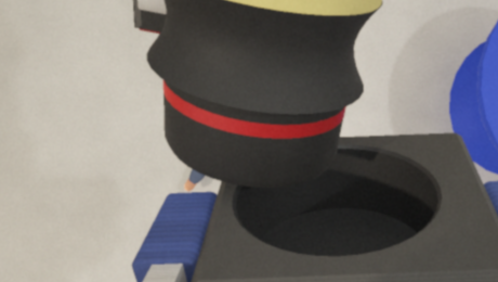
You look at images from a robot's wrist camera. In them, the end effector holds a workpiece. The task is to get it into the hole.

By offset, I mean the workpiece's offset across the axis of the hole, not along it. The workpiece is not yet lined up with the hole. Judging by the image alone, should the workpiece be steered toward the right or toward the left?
Toward the right
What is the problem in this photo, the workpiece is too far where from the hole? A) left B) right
A
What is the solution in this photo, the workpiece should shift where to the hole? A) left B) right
B
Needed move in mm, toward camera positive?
14.0 mm
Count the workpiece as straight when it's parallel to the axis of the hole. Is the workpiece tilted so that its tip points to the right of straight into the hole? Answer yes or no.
no
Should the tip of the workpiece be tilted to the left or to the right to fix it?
The tip should be tilted to the right.
